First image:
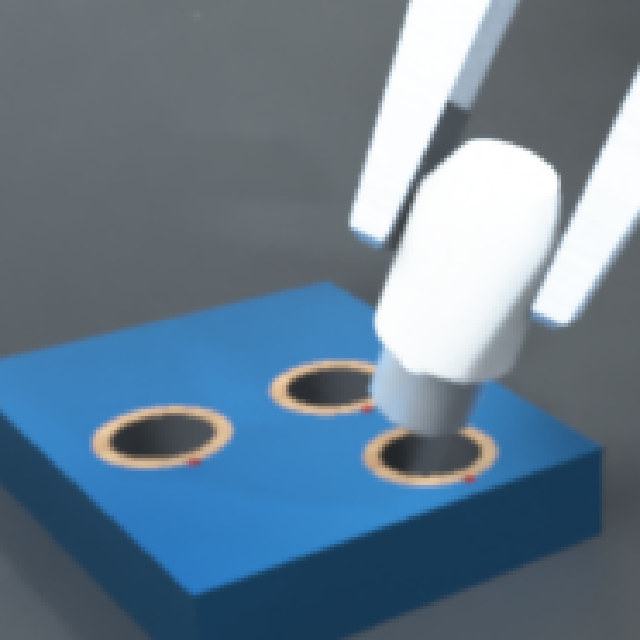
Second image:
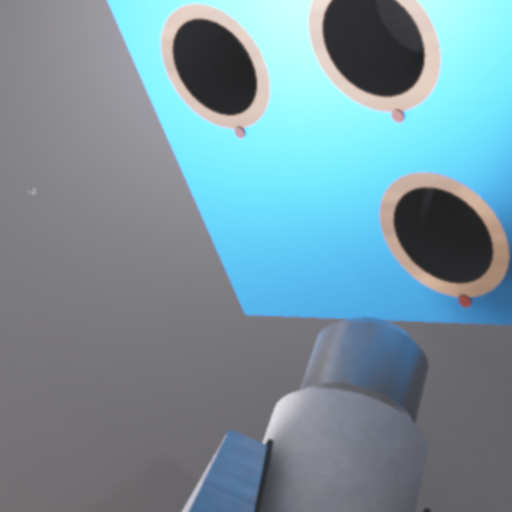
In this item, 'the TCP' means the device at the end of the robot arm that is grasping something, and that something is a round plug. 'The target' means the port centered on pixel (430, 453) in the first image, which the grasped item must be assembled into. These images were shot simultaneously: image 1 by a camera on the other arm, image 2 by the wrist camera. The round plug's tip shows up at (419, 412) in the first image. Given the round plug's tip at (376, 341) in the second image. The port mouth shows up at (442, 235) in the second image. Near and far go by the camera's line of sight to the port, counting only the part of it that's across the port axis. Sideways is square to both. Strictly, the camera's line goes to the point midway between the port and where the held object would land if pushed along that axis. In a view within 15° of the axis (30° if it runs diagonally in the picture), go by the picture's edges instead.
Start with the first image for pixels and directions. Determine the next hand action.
Tilt the round plug's rear end 18° to the left and 10° further from the camera, pivoting on its tip. Shift the round plug 1.5 mm to the right and 11.1 mm further from the camera. Then push it straight in.
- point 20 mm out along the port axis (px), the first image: (426, 337)
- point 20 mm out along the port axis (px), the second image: (368, 321)
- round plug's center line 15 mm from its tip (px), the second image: (348, 441)
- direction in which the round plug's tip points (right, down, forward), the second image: [0.20, -0.65, 0.74]
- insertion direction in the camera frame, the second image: [0.48, -0.41, 0.78]
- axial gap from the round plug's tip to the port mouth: 12.8 mm
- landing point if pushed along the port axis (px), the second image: (420, 287)
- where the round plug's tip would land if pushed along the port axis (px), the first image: (422, 488)
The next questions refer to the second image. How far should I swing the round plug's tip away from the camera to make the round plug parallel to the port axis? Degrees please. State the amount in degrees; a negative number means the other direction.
3
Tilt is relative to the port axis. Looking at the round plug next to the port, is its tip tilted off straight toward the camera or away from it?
Its tip is tilted off toward the camera.
